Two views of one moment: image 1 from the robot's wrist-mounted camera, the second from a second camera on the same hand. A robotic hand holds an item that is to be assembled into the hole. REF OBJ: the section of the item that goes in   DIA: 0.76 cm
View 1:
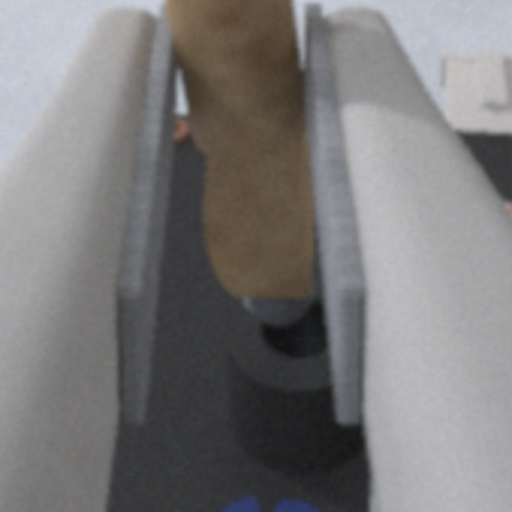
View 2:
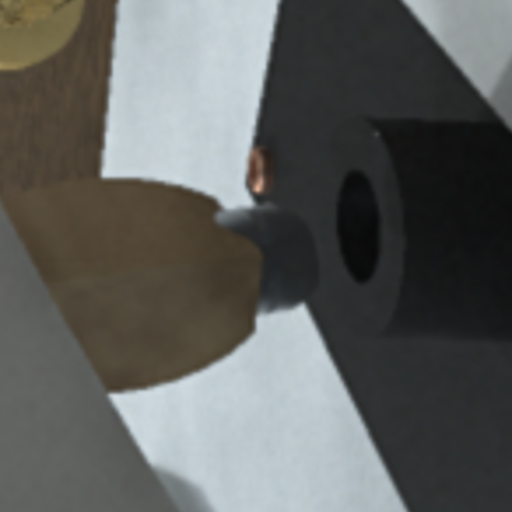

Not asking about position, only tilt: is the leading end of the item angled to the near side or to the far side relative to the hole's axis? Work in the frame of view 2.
far side

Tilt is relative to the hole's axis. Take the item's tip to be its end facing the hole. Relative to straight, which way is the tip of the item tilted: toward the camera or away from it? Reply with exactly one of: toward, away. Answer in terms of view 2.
away

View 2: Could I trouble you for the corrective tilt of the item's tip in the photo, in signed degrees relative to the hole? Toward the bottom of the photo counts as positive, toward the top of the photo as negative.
+9°

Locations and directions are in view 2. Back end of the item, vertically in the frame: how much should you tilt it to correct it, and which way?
9°, up
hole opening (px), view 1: x=299, y=326
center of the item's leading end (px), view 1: x=280, y=299
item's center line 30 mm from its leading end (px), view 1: x=243, y=78
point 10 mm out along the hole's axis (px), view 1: x=295, y=247
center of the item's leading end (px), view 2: x=298, y=254
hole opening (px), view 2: x=358, y=225
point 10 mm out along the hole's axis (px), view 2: x=226, y=221
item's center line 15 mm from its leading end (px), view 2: x=106, y=281
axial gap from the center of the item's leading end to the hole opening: 4.7 mm
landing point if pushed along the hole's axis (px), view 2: x=360, y=256
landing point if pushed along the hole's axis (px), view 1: x=282, y=336
